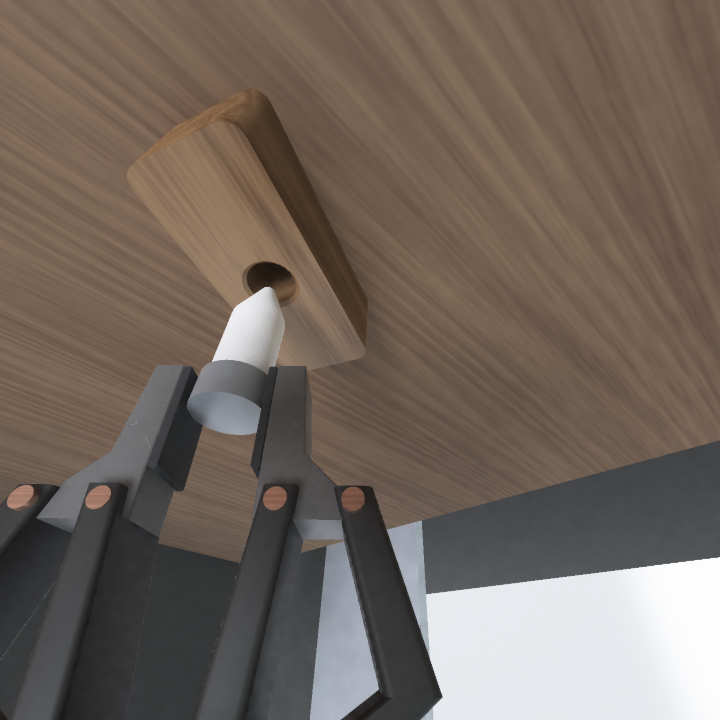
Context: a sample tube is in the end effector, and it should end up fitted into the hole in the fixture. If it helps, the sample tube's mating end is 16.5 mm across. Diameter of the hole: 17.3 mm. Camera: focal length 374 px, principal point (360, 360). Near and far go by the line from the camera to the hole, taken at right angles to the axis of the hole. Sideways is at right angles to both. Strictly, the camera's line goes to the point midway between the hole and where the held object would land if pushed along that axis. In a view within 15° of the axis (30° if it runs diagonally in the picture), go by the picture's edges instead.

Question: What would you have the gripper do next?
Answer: It's lined up and straight, so push it straight in.
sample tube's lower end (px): (268, 291)
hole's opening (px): (270, 285)
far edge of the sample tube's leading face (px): (267, 296)
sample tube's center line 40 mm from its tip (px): (237, 385)
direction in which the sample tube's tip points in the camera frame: [0.05, -0.75, 0.66]
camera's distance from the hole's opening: 13.5 cm
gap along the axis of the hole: 3.3 mm
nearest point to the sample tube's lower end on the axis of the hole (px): (268, 291)
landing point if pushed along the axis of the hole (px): (270, 285)
